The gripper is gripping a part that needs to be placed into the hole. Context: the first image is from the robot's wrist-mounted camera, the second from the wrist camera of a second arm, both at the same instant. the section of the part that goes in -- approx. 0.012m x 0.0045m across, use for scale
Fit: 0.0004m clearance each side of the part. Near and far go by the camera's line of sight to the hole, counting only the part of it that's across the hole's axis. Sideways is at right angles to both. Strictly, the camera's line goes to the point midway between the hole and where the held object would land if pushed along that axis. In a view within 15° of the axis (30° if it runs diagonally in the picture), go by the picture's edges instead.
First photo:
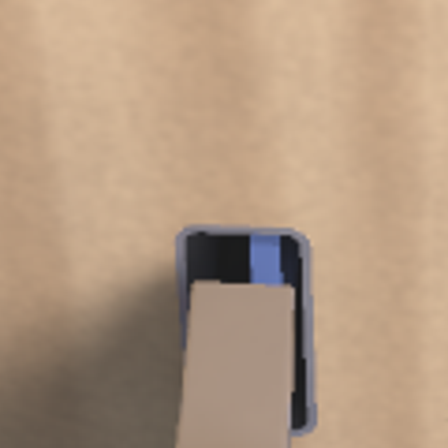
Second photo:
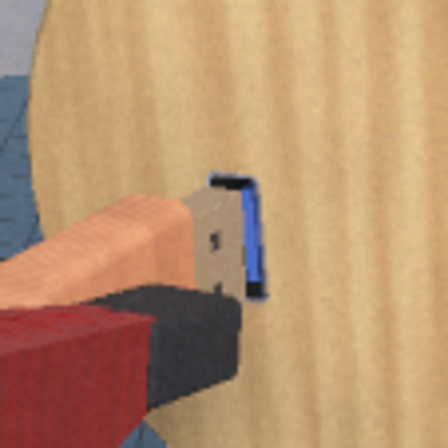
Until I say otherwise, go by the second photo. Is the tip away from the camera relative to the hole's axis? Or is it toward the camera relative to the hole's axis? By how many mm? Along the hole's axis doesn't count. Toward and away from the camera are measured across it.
0.0 mm
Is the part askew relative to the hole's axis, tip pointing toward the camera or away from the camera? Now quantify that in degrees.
Away, 2°
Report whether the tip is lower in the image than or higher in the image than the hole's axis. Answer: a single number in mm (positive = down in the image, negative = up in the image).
0.0
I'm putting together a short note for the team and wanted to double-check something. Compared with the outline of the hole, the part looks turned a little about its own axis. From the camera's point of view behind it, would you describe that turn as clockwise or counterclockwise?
Clockwise
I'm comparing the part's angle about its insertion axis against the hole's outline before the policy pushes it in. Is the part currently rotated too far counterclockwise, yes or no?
No.
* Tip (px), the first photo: [242, 375]
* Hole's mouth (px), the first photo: [247, 333]
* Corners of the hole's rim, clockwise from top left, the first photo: [183, 230], [300, 234], [308, 430], [197, 425]
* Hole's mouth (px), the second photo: [237, 237]
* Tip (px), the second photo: [225, 245]
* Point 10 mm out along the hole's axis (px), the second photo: [184, 270]
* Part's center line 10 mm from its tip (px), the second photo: [173, 278]
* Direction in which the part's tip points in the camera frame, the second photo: [0.43, -0.35, 0.83]
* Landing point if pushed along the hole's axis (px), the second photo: [237, 238]
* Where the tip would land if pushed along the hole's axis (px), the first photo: [247, 333]
